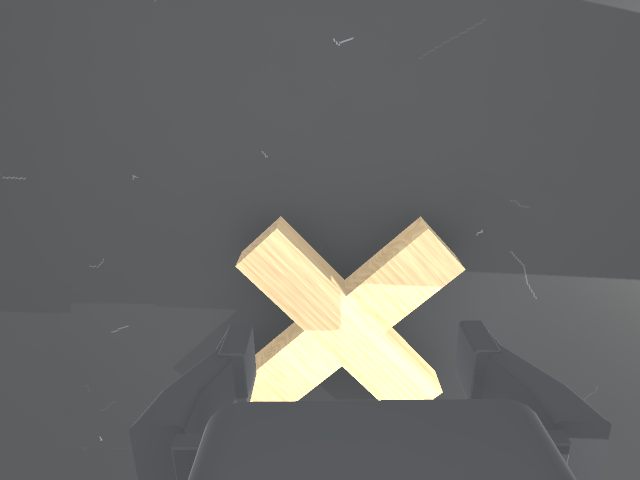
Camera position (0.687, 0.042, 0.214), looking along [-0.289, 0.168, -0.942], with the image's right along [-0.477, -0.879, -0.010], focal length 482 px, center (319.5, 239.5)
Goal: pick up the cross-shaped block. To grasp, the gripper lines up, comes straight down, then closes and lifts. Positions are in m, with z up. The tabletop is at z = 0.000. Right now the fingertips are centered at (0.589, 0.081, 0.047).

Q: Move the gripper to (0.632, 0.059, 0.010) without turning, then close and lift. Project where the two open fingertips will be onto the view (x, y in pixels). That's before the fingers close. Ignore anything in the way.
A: (258, 206) and (442, 203)

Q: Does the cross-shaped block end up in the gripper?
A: No
